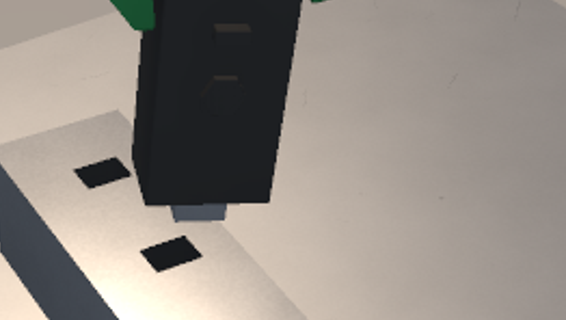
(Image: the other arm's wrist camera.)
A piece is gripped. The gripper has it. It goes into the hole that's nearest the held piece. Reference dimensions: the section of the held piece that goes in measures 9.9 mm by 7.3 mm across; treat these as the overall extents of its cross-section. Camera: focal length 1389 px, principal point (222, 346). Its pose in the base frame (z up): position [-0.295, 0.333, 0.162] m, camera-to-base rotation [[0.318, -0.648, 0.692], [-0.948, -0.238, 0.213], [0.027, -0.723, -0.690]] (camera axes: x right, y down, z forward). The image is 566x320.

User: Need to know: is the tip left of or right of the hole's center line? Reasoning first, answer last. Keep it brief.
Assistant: Tip at (195, 210), hole at (171, 253)
Gap along the axis ≈ 12.5 mm
Pushed straight in, it lands at (194, 260)
Its miss has a component of 23.9 px right
Scale that way ≈ 5.02 px/mm
Offset = 23.9 / 5.02 = 4.8 mm
So: Right
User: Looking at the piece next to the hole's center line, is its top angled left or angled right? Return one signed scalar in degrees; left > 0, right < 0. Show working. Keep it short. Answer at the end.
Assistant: Tip at (195, 210)
30 mm back along its center line: (212, 73)
If it were straight, that would be at (198, 77)
The difference has a component of 14.5 px right
At about 5.62 px/mm, that's 14.5 / 5.62 = 2.6 mm
Its top leans asin(2.6 / 30) = 5° that way, so its tip points left
So: -5
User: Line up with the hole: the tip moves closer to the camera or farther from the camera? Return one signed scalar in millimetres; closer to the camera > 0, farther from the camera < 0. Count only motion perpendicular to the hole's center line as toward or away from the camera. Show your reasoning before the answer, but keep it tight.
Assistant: Tip at (195, 210), hole at (171, 253)
Gap along the axis ≈ 12.5 mm
Pushed straight in, it lands at (194, 260)
Its miss has a component of 6.6 px closer to the camera
Scale that way ≈ 3.24 px/mm
Offset = 6.6 / 3.24 = 2.0 mm
So: -2.0
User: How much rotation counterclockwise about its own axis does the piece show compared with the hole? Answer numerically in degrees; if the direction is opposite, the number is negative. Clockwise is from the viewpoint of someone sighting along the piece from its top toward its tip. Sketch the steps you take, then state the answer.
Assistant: Across its tip, its midline runs from (171, 211) to (219, 210)
Matched to the hole, that would run from (174, 216) to (216, 205)
So it's rolled about 18° clockwise
So: -18
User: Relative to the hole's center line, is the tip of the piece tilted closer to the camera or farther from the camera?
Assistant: Closer
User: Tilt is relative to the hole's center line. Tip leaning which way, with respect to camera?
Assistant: Toward the camera.
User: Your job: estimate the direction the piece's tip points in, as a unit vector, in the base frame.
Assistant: [-0.07, 0.07, -1.00]
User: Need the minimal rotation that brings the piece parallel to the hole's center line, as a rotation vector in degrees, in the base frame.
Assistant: [-4, -4, 0]
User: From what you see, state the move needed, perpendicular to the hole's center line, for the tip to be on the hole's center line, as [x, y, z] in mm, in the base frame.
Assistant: [0.3, 5.2, 0.0]
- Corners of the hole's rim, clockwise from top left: (138, 250), (184, 235), (203, 256), (157, 273)
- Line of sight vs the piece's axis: 55 degrees
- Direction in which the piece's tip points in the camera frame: [-0.11, 0.75, 0.65]
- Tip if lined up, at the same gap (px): (171, 203)
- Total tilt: 6 degrees
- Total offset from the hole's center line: 5.2 mm
